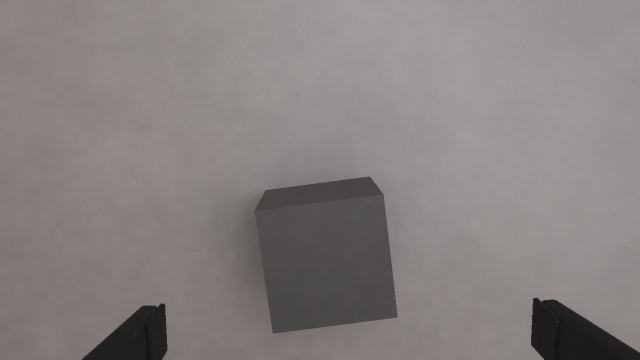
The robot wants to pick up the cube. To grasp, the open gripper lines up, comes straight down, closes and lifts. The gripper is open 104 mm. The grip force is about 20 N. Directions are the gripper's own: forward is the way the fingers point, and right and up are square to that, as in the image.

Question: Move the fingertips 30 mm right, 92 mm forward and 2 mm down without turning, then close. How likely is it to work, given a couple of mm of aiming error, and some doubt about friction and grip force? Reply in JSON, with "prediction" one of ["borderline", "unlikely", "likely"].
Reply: {"prediction": "unlikely"}

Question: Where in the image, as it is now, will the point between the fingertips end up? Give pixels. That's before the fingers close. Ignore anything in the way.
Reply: [402, 244]

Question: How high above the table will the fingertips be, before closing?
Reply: 27 mm
